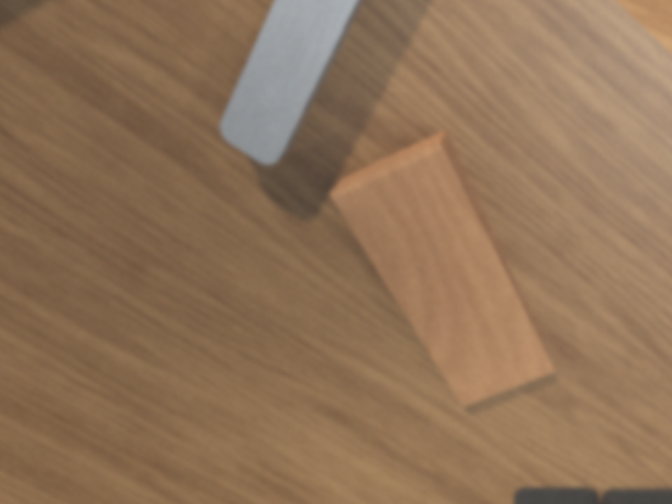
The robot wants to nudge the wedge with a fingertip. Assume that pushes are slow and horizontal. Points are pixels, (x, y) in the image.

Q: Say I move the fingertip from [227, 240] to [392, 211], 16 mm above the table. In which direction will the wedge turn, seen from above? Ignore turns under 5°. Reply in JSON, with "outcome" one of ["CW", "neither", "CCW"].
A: {"outcome": "CW"}
